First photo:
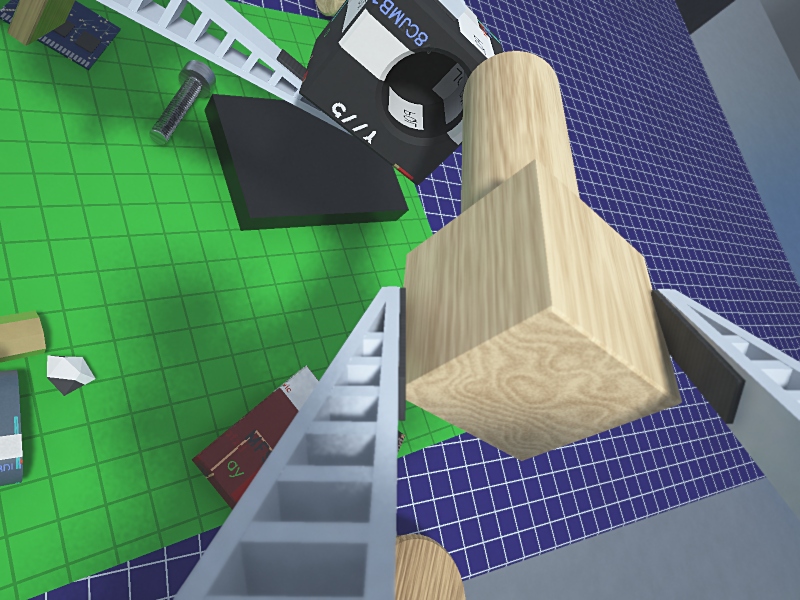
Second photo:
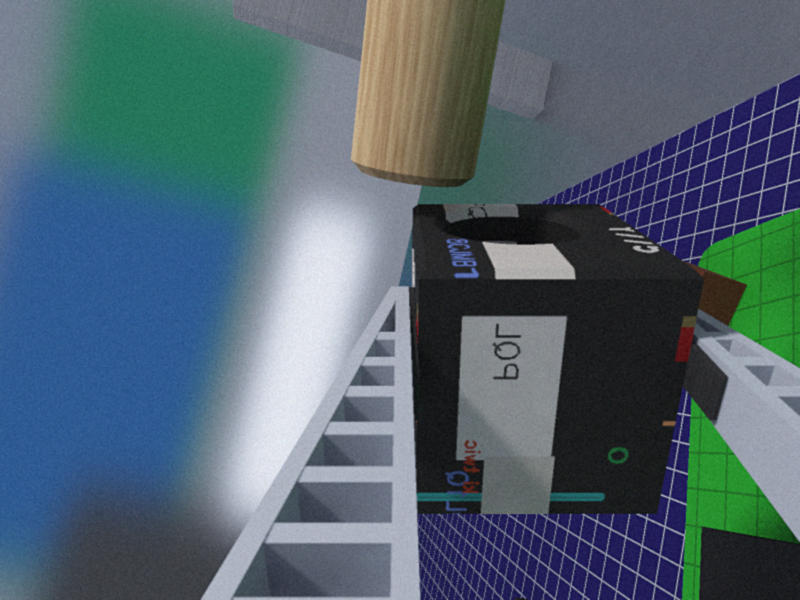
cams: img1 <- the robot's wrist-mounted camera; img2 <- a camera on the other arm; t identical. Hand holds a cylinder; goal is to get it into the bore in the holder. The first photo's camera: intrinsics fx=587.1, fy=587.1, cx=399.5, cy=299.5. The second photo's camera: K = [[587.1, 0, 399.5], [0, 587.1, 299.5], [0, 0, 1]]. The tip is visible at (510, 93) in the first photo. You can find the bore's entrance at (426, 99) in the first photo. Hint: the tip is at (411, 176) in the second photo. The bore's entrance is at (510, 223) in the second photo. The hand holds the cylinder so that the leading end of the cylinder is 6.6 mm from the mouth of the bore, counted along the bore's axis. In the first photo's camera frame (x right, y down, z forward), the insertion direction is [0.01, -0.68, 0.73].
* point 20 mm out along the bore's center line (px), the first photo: (427, 131)
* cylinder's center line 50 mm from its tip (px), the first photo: (519, 213)
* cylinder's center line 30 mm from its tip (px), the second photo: (433, 20)
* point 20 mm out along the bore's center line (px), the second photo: (518, 114)
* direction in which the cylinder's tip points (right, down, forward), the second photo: [-0.13, 0.93, 0.34]
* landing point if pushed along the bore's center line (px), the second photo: (411, 207)
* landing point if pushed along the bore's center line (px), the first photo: (507, 83)

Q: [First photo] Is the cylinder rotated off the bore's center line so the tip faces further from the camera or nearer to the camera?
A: nearer

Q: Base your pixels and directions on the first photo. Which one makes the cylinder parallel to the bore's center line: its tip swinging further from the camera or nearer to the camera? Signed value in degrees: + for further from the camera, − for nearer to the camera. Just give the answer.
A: 5

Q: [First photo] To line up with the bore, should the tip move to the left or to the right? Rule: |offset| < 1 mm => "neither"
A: left

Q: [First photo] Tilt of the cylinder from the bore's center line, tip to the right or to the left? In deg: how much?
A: right, 6°

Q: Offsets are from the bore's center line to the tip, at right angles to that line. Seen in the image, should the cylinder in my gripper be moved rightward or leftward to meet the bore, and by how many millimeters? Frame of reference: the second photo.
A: Rightward, 20 mm

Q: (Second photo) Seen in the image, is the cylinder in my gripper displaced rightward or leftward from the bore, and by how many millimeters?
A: Leftward, 20 mm
